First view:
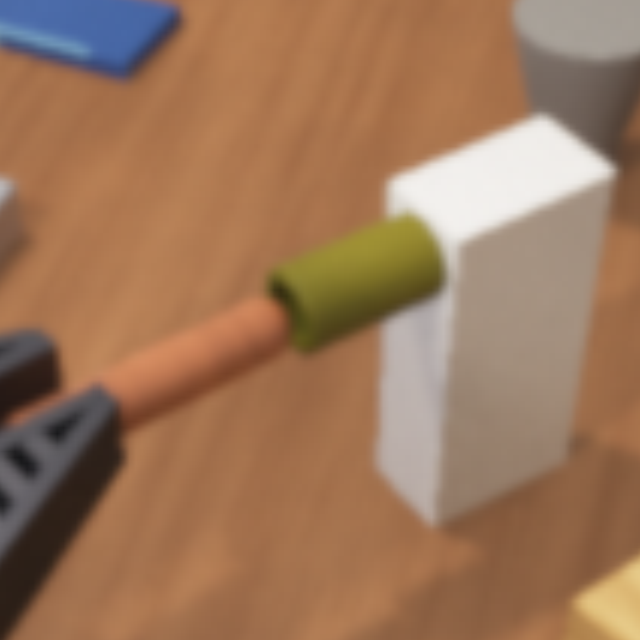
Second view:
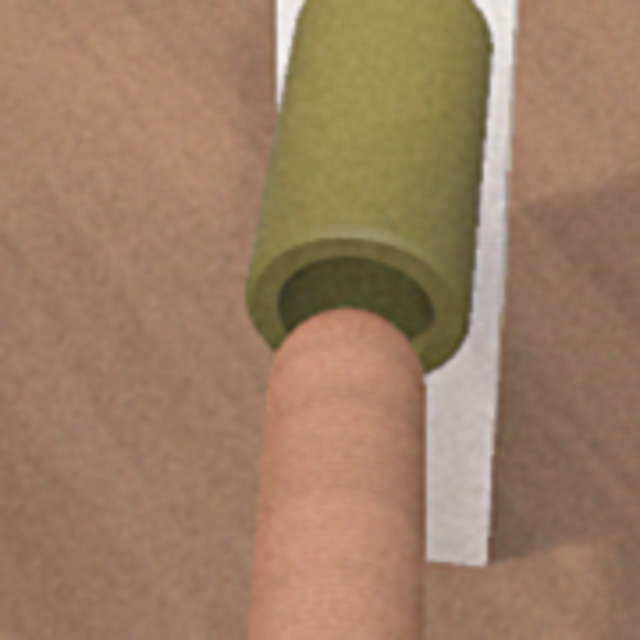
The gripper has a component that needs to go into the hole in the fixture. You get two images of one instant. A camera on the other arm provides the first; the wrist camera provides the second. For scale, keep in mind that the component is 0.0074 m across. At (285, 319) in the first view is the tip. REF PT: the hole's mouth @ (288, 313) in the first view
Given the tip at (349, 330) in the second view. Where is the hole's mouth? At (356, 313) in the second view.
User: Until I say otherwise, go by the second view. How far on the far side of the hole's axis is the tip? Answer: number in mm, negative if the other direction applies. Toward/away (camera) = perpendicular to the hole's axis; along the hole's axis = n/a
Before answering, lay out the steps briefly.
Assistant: The second view: tip at (349, 330), hole at (356, 313)
The first view: tip at (285, 319), hole at (288, 313)
Let g be the gap along the axis, d the offset away from the second view's camera, and s the offset to the right in the second view
s ≈ -0.2 mm
In the second view it looks 0.8 mm out along the axis: 0.76 g + 0.65 d = 0.8
In the first view it looks 0.5 mm across the axis (down is positive): 0.62 d + 0.79 s = 0.5
Solving: g = 0.1 mm, d = 1.1 mm
Answer: 1.1

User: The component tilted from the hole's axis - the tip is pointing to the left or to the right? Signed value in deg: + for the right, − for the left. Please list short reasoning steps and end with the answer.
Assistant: Tip at (349, 330)
10 mm back along its center line: (341, 514)
If it were straight, that would be at (324, 517)
The difference has a component of 17.2 px to the right
At about 22.76 px/mm, that's 17.2 / 22.76 = 0.8 mm
Its back end leans asin(0.8 / 10) = 5° that way, so its tip points to the left
Answer: -5

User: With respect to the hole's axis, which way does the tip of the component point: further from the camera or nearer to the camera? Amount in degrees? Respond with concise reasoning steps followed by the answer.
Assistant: Tip at (349, 330)
10 mm back along its center line: (341, 514)
If it were straight, that would be at (324, 517)
The difference has a component of 4.9 px nearer to the camera
At about 14.84 px/mm, that's 4.9 / 14.84 = 0.3 mm
Its back end leans asin(0.3 / 10) = 2° that way, so its tip points further from the camera
Answer: Further, 2 degrees
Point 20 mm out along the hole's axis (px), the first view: (135, 381)
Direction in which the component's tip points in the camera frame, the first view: [0.83, -0.44, 0.33]
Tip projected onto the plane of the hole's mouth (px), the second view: (350, 327)
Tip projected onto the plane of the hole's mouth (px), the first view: (287, 318)

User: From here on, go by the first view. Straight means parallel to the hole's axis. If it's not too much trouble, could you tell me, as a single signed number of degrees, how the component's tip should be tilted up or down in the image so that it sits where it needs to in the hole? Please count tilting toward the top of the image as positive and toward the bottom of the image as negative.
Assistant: -2°

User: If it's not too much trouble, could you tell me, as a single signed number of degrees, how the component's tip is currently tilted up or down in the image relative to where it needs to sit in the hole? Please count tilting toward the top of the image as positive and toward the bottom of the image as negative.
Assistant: +2°
